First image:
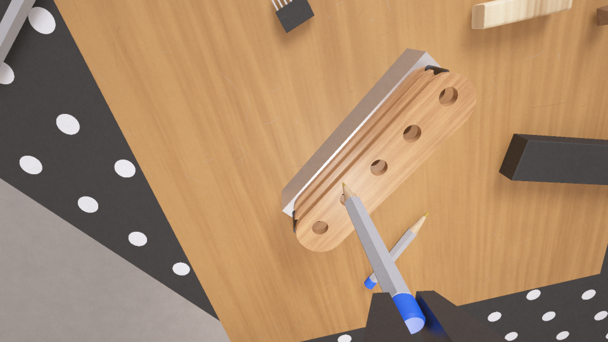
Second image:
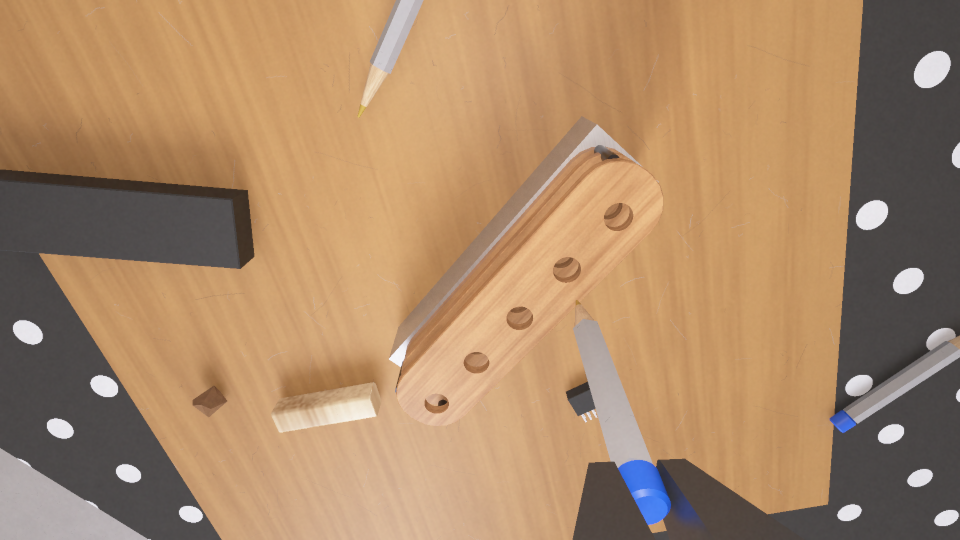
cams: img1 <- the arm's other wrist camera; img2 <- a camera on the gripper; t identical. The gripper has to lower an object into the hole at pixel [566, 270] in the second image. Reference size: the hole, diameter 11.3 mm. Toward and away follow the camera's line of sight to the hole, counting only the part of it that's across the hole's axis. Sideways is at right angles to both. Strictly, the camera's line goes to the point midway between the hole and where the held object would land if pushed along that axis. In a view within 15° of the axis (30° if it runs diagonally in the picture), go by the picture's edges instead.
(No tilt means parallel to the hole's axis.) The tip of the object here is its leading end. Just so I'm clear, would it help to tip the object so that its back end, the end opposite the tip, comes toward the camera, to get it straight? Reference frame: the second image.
No

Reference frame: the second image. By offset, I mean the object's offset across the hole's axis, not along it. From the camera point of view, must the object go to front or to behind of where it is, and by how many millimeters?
To front, 14 mm

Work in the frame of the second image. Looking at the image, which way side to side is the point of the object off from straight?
Right

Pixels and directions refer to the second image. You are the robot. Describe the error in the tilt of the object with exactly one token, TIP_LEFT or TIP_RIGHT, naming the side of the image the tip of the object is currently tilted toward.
TIP_RIGHT

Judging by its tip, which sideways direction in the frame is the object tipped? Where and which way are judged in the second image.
Right
